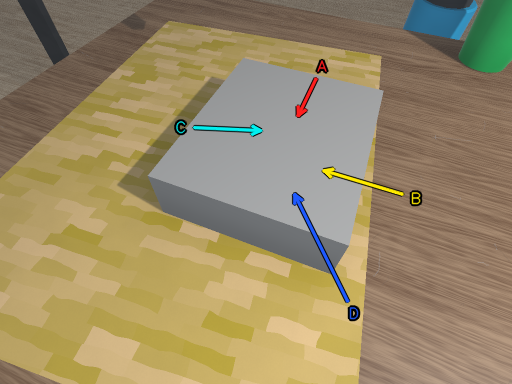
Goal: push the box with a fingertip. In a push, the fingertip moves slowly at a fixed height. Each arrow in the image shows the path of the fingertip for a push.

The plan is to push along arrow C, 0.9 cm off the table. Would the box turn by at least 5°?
Yes
